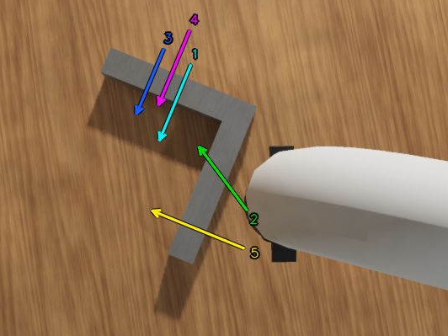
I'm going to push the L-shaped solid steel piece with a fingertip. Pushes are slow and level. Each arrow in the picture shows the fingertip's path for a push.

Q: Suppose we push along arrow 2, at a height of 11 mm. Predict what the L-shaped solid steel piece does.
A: It slides along with almost no turn.
